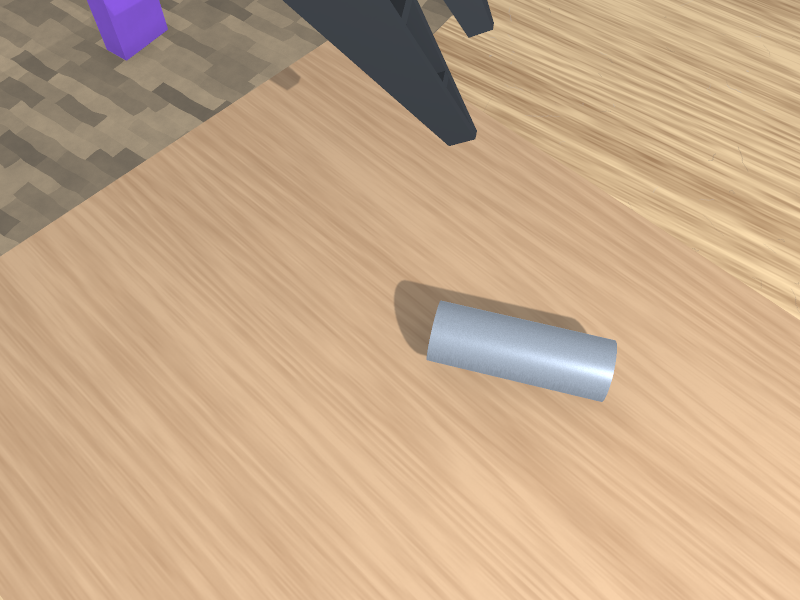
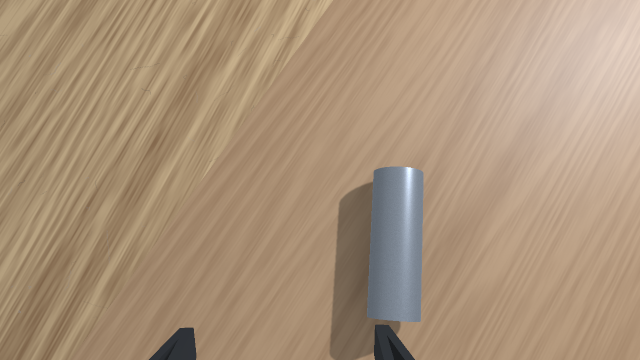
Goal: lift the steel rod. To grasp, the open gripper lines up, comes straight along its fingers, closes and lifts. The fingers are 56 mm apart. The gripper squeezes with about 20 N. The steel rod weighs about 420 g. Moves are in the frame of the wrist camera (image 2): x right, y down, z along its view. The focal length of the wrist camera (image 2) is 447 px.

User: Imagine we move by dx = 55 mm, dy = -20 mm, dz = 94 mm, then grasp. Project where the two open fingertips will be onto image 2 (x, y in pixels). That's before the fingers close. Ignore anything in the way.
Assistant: (350, 238) and (457, 237)

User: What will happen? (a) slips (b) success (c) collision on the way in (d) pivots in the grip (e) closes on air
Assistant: e
